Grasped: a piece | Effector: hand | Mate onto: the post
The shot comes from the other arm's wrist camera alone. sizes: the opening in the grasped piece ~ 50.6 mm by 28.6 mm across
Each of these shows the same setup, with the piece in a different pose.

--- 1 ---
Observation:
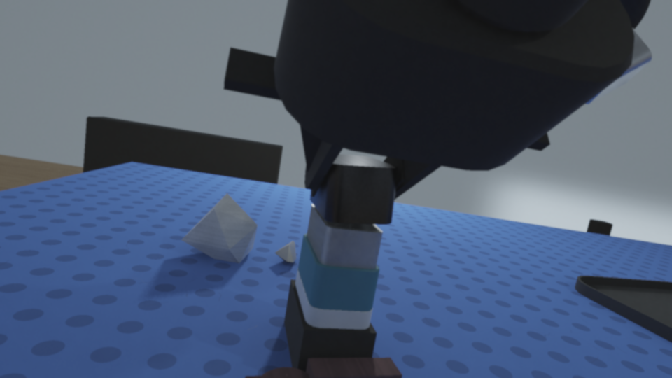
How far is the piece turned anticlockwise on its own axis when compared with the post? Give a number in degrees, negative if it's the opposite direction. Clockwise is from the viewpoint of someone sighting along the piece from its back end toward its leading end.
0

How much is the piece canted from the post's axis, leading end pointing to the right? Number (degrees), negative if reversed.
4

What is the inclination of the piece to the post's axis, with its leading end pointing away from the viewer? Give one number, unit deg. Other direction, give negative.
1

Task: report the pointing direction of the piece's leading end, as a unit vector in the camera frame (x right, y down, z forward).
[-0.09, 0.98, 0.16]

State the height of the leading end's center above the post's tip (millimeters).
4.3

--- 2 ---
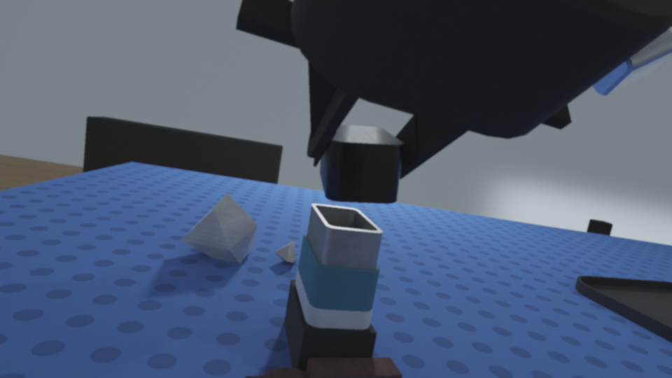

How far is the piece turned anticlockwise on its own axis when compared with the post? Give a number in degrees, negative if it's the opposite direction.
-6

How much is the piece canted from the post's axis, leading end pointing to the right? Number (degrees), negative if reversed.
5

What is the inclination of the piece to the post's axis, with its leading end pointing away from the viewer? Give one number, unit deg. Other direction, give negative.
8

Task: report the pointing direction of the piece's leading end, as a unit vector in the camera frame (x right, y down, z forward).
[-0.07, 0.96, 0.28]

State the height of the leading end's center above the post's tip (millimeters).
17.7

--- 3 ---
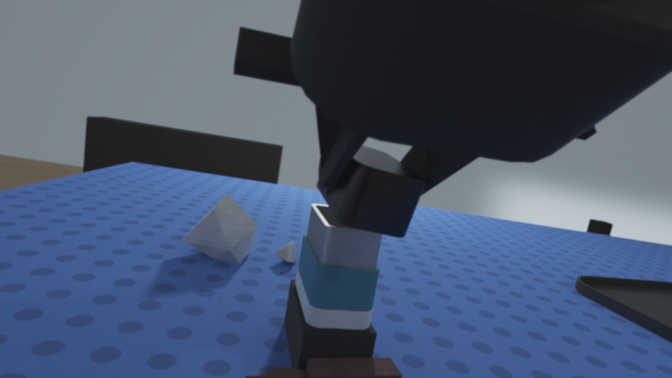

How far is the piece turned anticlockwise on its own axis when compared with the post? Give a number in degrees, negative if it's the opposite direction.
3

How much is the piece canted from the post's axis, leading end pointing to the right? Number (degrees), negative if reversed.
-9

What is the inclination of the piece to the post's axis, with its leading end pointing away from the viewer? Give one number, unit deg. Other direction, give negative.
5

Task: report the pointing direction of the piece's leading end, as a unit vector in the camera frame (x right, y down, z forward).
[-0.31, 0.92, 0.24]

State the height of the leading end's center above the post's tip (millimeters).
8.6

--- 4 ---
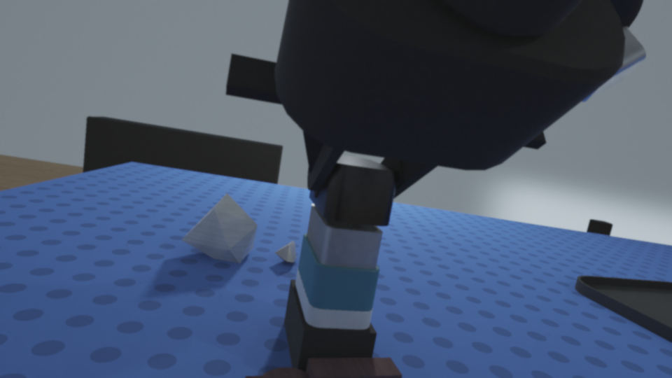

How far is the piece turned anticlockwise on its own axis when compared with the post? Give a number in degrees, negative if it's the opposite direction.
0

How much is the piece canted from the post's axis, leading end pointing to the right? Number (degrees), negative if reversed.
0

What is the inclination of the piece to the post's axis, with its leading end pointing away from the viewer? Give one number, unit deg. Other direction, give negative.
0

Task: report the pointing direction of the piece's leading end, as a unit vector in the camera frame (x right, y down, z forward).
[-0.16, 0.97, 0.15]

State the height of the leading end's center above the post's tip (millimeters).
3.6

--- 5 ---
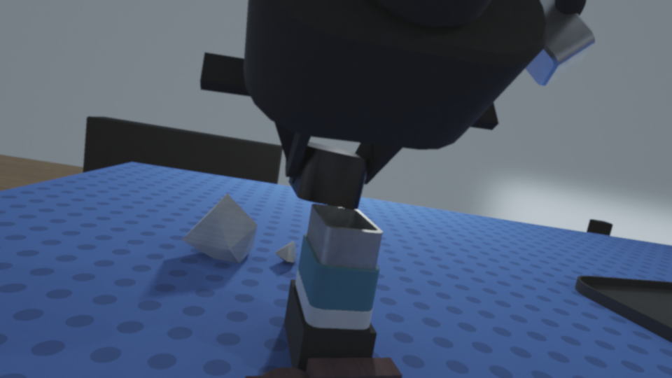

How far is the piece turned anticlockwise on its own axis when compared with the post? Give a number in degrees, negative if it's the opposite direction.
0

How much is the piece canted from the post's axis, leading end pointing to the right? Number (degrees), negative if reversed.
-4

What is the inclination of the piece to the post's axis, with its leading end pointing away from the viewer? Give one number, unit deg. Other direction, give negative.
-1

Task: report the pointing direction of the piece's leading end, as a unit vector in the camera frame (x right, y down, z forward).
[-0.23, 0.96, 0.14]

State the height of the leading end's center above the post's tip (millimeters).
6.7

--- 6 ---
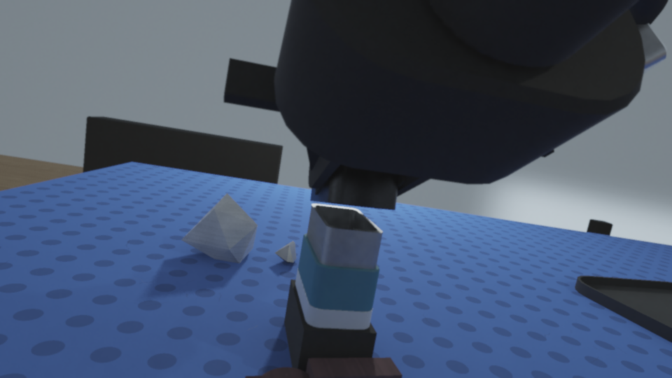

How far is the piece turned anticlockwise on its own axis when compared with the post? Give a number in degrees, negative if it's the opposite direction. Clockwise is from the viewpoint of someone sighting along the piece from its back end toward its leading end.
0

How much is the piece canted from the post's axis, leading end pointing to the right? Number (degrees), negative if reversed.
3

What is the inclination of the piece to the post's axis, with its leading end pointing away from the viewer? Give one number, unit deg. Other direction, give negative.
-11

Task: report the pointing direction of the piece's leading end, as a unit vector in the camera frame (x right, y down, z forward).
[-0.12, 0.99, -0.04]

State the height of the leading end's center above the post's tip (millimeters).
7.2

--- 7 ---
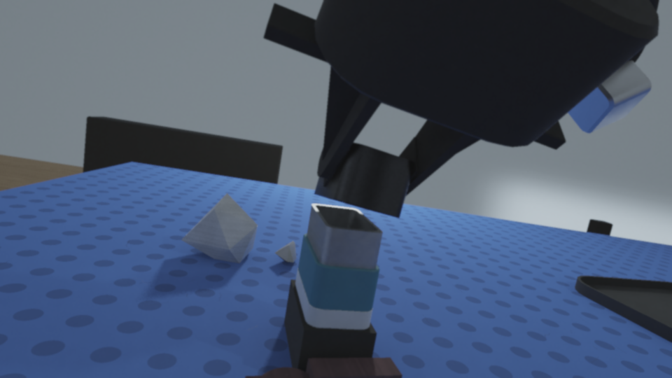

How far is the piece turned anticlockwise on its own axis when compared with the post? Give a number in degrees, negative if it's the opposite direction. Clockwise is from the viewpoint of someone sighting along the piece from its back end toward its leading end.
0

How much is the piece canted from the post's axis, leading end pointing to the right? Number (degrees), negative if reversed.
-6

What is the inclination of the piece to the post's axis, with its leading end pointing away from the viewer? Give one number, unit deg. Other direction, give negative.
-11

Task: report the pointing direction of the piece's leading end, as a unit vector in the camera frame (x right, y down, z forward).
[-0.28, 0.96, -0.04]

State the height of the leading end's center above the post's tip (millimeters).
8.0

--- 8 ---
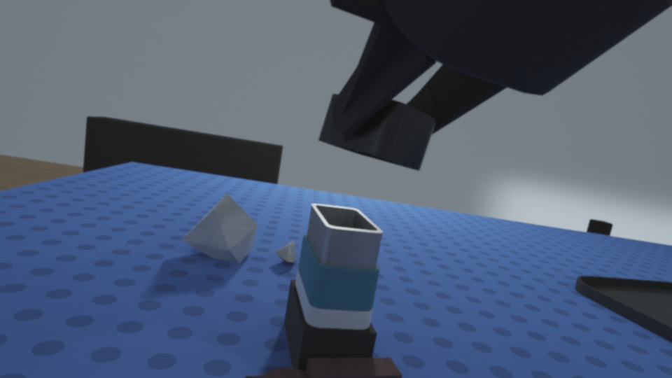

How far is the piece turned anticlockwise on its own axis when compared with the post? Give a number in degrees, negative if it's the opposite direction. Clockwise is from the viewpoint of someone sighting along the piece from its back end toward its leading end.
23

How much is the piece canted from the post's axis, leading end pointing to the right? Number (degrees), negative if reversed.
-8

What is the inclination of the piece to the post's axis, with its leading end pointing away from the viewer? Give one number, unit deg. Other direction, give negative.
-5

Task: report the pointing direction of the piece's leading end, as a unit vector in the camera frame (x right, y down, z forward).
[-0.30, 0.95, 0.07]

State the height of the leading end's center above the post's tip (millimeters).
32.5
